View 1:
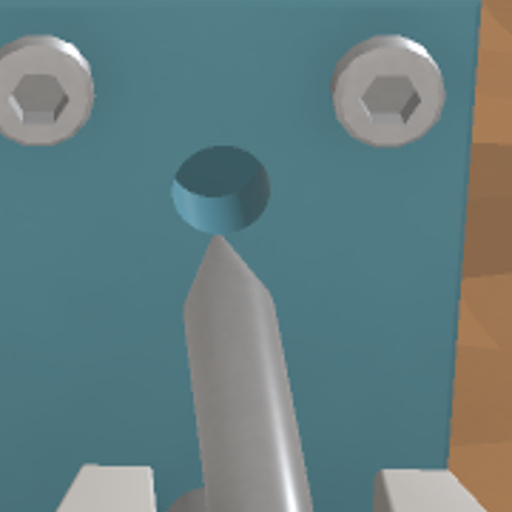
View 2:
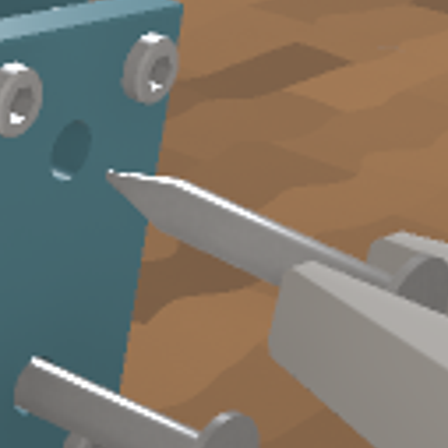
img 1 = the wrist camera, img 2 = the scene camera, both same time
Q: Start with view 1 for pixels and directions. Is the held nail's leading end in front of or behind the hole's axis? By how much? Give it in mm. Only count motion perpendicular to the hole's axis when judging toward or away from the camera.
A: 0.5 mm behind
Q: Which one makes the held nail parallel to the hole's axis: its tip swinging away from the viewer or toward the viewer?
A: away
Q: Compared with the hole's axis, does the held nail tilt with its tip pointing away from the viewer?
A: no
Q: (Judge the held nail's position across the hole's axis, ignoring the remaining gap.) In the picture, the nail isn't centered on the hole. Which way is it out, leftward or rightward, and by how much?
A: Leftward, 0.8 mm
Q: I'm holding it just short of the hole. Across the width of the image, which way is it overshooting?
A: To the left.
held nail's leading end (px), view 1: (217, 240)
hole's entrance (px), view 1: (221, 190)
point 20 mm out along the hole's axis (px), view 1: (256, 365)
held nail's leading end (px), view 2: (107, 175)
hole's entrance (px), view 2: (70, 150)
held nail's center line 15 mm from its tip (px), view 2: (236, 235)
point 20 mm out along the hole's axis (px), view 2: (243, 219)
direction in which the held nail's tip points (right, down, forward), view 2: [-0.75, -0.33, 0.57]
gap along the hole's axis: 5.1 mm
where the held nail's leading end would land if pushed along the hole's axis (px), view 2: (65, 158)
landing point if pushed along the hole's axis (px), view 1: (210, 199)
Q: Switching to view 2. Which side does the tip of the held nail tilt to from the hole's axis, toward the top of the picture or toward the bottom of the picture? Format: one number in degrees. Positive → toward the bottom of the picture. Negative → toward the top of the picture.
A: -3
